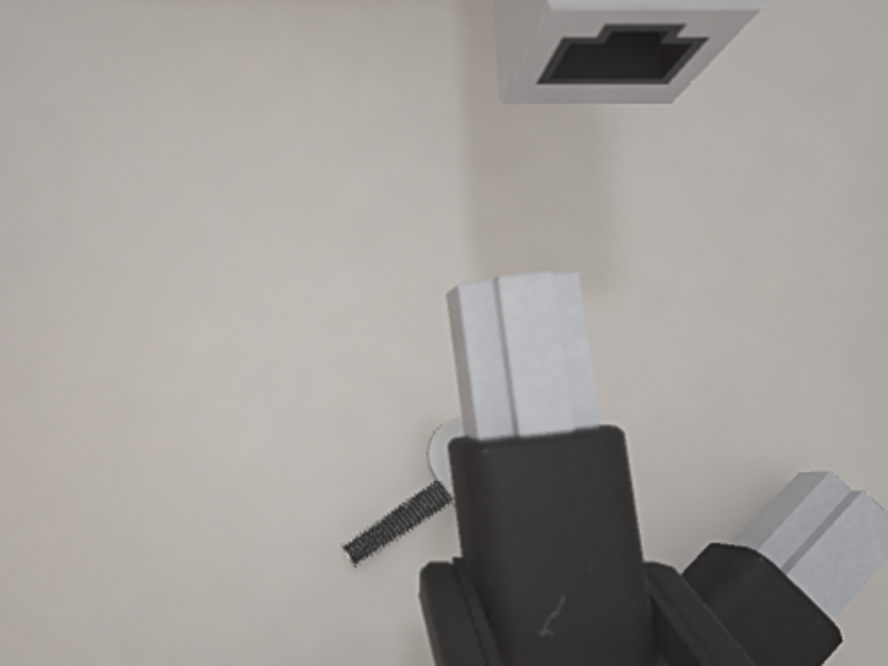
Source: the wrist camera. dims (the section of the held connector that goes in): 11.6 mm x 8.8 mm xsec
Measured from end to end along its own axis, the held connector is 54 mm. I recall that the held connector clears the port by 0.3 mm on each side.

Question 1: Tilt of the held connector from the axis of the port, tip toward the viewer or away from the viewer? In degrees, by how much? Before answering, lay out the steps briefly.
If it were straight, the held connector would be seen about 76° from end-on
It's seen about 83° from end-on
Its tail end leans 83 - 76 = 7° away from the viewer, so its tip points toward the viewer
Answer: toward, 7 degrees
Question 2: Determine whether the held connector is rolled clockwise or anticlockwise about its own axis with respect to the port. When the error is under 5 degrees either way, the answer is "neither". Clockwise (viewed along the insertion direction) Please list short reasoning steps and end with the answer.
Across its tip, its midline runs from [451, 287] to [566, 275]
Matched to the port, that would run from [451, 287] to [566, 275]
So it's rolled about 0°
Answer: neither
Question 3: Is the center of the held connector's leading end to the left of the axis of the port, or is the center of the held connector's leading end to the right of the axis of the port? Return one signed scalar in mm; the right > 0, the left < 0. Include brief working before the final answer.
Tip at [509, 281], port at [618, 61]
Gap along the axis ≈ 22.8 mm
Pushed straight in, it lands at [498, 71]
Its miss has a component of 120.9 px to the left
Scale that way ≈ 10.16 px/mm
Offset = 120.9 / 10.16 = 11.9 mm
Answer: -11.9
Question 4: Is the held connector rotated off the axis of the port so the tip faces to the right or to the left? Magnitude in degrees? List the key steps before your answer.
Tip at [509, 281]
30 mm back along its center line: [551, 589]
If it were straight, that would be at [526, 597]
The difference has a component of 23.5 px to the right
At about 11.06 px/mm, that's 23.5 / 11.06 = 2.1 mm
Its tail end leans asin(2.1 / 30) = 4° that way, so its tip points to the left
Answer: left, 4 degrees
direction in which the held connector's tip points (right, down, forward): [-0.11, -0.99, 0.10]
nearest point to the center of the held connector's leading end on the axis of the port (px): [636, 276]
